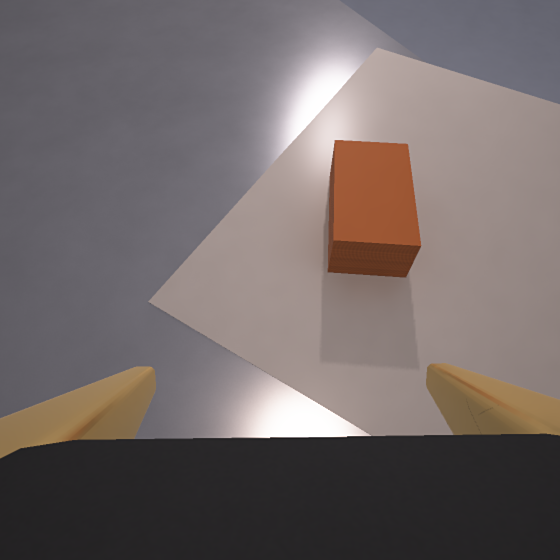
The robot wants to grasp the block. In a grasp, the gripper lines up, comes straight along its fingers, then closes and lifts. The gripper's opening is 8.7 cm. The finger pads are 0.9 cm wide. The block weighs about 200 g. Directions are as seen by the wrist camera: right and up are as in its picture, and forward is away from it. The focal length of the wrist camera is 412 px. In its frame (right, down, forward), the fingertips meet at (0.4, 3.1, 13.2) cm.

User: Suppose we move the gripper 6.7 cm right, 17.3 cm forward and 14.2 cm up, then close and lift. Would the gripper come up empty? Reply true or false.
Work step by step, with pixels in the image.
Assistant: Open fingertips: (316, 130) and (433, 130)
Their height above the table: 5.7 cm
Way in: clear.
Between the pads: nothing. They close 2.1 cm to the side of it.
Answer: true

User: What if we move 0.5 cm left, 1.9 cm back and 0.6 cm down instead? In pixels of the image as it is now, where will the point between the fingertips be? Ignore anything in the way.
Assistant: (274, 414)

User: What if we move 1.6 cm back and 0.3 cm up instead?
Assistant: (293, 379)

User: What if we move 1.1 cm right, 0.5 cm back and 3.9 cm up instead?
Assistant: (327, 255)

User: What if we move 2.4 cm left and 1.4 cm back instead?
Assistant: (210, 388)

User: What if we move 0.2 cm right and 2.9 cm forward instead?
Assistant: (294, 360)

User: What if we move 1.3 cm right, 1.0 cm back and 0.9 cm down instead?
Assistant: (334, 416)

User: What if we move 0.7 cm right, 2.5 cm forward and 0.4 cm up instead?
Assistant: (307, 352)

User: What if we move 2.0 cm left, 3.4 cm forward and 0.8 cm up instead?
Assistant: (239, 337)
